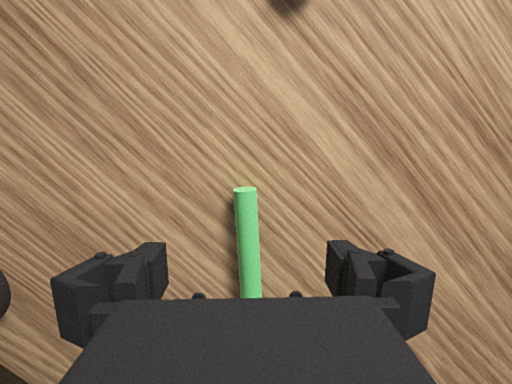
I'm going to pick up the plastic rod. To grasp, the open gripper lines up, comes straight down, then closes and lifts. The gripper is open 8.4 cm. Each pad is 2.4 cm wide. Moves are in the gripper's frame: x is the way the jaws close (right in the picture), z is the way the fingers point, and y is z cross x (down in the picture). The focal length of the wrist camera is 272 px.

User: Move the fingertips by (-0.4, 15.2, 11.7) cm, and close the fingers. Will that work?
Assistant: Yes
